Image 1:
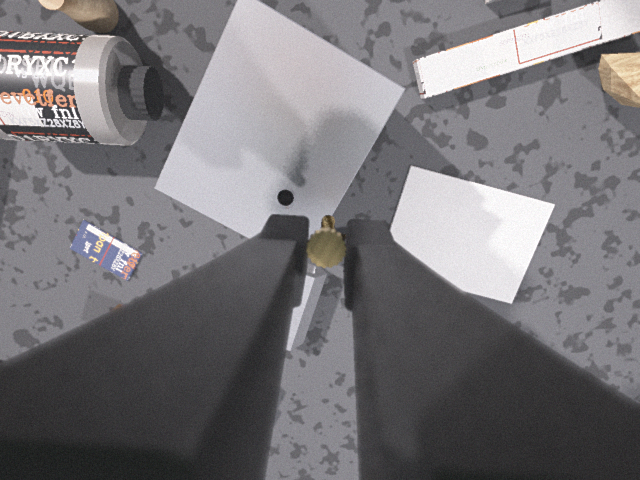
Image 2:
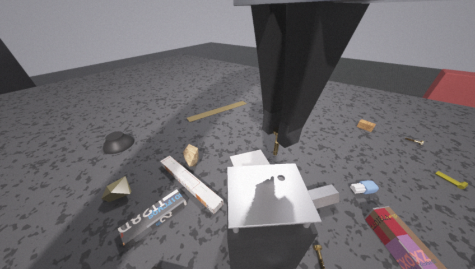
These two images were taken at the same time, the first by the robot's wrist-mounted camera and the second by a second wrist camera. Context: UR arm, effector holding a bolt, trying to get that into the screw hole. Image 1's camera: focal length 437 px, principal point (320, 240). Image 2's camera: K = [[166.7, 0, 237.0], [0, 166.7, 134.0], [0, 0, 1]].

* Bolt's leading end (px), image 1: (328, 220)
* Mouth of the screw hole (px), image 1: (285, 198)
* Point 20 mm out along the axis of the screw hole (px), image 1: (277, 212)
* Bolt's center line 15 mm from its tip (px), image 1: (327, 235)
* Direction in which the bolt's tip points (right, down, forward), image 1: [0.03, -0.30, 0.95]
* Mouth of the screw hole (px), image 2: (281, 177)
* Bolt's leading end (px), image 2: (275, 154)
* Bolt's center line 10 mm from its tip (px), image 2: (276, 145)
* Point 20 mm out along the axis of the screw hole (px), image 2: (284, 162)
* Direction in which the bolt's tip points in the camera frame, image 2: [0.01, 0.80, 0.60]
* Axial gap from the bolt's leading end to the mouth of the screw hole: 15.9 mm
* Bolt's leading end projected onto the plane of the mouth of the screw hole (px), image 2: (273, 166)
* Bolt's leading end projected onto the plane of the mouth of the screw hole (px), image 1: (328, 208)
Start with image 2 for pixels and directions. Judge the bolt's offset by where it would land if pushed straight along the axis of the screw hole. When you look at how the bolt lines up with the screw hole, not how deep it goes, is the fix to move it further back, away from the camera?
No
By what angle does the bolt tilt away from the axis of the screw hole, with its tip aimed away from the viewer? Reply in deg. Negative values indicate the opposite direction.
0
